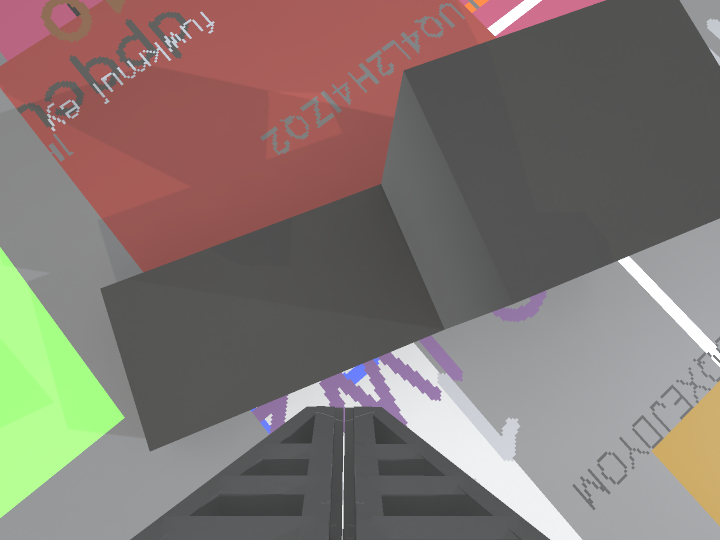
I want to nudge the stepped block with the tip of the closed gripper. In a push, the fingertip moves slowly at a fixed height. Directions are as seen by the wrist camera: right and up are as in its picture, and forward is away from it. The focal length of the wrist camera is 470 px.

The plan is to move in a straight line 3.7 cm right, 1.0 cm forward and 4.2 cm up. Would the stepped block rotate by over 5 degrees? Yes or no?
Yes

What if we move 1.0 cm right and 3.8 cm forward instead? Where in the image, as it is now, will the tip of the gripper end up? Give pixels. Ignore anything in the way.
(390, 385)

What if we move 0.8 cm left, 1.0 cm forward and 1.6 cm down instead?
(302, 516)

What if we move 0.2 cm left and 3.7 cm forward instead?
(340, 386)

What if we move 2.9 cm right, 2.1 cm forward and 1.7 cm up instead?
(489, 321)
